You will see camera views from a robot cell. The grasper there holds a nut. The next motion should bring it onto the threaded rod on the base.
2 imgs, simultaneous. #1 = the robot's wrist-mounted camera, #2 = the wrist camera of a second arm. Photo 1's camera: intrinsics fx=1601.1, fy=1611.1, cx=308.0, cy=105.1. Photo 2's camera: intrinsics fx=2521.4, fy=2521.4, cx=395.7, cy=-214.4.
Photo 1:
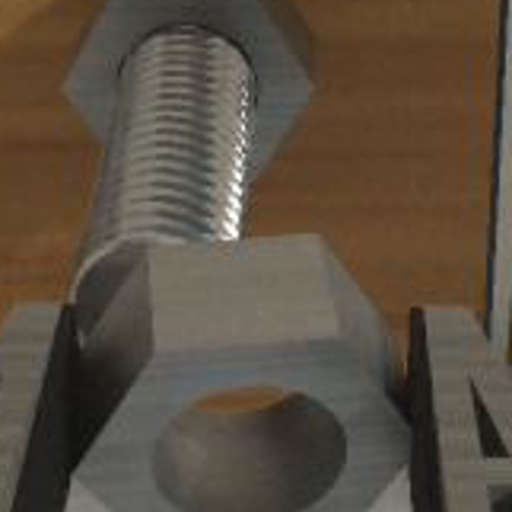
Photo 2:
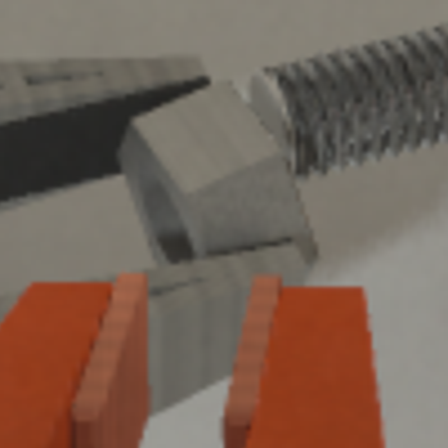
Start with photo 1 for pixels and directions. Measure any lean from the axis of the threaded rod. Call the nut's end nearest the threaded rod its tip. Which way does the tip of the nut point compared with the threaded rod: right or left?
Left
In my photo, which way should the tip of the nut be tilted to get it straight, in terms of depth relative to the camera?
Away from the camera
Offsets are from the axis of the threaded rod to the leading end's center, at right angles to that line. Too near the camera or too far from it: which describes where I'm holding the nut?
Too far from it.
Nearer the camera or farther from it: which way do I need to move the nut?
Nearer the camera.
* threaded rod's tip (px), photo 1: [152, 309]
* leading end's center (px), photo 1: [235, 347]
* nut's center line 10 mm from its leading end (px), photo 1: [245, 427]
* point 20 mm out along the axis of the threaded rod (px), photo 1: [129, 454]
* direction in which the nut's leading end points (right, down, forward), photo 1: [-0.13, -0.56, 0.82]
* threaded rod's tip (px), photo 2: [268, 127]
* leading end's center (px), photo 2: [264, 183]
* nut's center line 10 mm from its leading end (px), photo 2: [193, 216]
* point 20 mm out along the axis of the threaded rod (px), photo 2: [119, 165]
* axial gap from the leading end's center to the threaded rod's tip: 3.4 mm
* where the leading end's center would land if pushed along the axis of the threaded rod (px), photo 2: [289, 177]
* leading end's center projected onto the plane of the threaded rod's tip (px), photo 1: [236, 325]
